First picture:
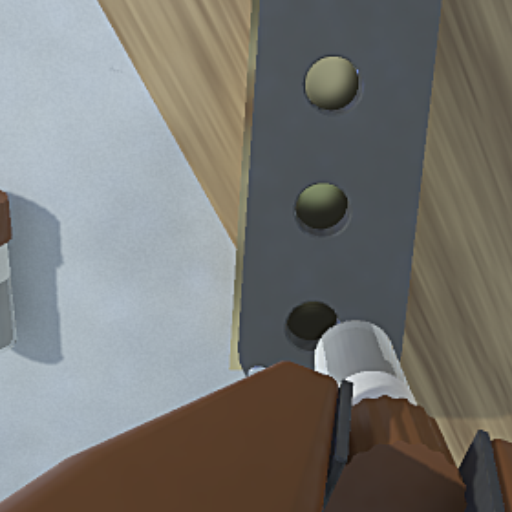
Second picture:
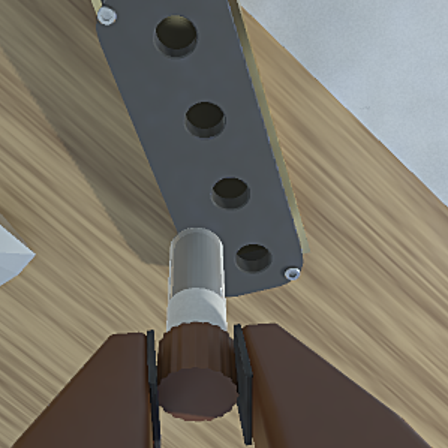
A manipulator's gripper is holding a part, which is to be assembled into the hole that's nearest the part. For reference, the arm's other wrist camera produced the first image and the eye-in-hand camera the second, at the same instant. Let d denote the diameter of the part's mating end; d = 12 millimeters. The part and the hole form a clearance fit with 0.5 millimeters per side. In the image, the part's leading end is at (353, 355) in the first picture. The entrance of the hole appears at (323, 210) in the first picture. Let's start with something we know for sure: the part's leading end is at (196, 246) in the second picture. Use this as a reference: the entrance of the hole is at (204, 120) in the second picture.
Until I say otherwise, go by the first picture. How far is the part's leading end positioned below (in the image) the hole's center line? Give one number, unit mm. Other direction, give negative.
4.5
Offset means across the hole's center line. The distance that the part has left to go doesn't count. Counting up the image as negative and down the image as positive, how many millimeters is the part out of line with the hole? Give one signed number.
+4.5 mm
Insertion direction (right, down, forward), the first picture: [-0.14, -0.25, 0.96]
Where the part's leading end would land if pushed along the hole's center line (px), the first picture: (323, 229)
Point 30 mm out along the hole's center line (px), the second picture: (204, 166)
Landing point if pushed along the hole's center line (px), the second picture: (199, 109)
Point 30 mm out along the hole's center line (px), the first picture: (332, 245)
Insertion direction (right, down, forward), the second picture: [0.05, -0.55, 0.84]
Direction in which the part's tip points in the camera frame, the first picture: [-0.14, -0.21, 0.97]
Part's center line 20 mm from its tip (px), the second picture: (196, 305)
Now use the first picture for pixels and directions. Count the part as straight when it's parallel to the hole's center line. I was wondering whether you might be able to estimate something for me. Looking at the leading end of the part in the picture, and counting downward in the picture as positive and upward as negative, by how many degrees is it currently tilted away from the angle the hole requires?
+2.5°
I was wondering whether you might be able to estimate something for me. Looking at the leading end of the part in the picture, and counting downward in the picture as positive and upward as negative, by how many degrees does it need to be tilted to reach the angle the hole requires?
-2.5°
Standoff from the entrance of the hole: 74.9 mm
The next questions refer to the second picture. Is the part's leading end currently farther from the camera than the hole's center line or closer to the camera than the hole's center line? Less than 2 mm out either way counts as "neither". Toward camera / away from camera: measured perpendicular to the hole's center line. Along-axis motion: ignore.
Closer
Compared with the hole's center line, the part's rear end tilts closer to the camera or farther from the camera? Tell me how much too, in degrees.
2.3 degrees farther
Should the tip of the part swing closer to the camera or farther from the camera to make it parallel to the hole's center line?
Farther
